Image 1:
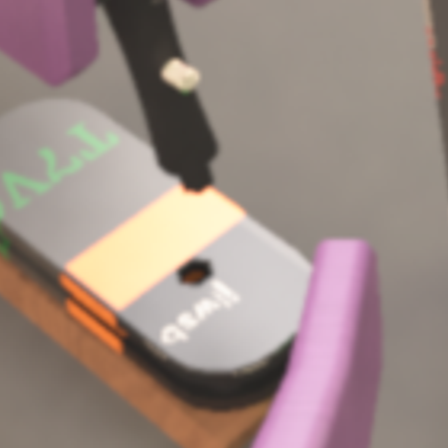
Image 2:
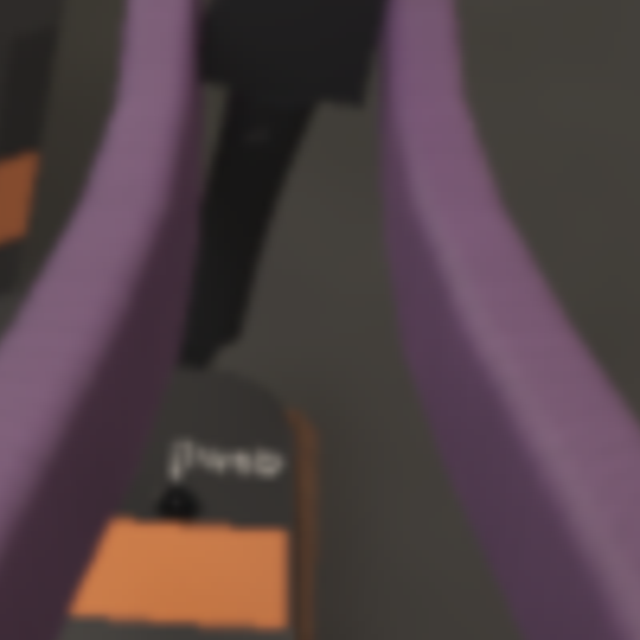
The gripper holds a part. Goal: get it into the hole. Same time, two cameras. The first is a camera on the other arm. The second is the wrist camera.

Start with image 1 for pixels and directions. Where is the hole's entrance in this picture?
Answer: [195, 271]

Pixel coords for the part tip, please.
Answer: [197, 182]

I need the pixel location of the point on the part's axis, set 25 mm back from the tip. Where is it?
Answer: [151, 48]

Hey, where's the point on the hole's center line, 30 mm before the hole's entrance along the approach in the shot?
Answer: [170, 111]

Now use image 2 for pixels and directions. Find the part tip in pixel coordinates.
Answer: [192, 352]

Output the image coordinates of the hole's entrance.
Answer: [179, 503]

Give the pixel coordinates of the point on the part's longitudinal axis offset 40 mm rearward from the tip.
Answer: [283, 56]

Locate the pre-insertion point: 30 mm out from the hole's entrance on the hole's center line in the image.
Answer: [190, 323]

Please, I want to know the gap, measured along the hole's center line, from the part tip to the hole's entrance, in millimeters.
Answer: 20.5 mm

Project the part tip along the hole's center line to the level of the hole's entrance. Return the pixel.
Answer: [184, 471]

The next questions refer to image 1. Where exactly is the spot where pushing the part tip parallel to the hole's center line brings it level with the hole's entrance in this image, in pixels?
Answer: [213, 288]

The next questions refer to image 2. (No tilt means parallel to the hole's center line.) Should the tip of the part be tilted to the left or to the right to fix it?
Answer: The tip should be tilted to the right.

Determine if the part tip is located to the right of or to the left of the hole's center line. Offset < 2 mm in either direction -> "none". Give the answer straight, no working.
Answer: none

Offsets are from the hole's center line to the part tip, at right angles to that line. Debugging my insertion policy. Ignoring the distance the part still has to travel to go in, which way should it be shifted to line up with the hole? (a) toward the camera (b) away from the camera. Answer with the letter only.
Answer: a

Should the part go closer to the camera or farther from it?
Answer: Closer
